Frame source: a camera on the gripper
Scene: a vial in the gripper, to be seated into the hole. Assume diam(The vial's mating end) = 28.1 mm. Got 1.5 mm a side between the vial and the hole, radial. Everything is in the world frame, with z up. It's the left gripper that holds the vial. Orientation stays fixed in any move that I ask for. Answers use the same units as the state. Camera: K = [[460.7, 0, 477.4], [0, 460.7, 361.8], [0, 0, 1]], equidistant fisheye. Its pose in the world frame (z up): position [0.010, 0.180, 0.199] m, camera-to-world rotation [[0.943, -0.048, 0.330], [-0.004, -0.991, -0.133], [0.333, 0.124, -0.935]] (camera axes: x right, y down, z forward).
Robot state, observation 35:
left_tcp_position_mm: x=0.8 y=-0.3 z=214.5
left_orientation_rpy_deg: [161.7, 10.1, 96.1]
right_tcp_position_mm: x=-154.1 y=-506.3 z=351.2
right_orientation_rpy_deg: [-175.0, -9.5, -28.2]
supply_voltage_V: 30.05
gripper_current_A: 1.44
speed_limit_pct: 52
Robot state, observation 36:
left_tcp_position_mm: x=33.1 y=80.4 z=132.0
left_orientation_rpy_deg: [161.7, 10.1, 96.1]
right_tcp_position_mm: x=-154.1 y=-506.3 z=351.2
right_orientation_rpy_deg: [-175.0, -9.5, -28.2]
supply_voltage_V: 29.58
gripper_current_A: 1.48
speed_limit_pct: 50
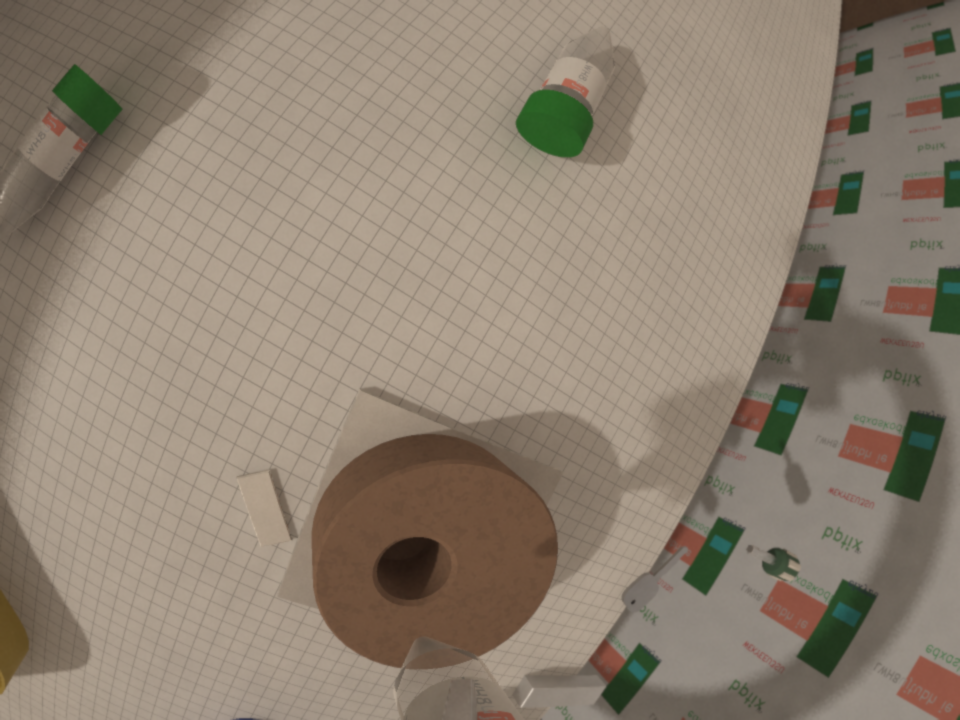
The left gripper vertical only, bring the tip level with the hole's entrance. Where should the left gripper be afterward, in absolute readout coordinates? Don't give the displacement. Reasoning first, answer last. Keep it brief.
Now at x=33.1 y=80.4 z=132.0
Move by x=0.0 y=0.0 z=-40.1
x: 33.1 + 0.0 = 33.1
y: 80.4 + 0.0 = 80.4
z: 132.0 - 40.1 = 91.9
So: x=33.1 y=80.4 z=91.9
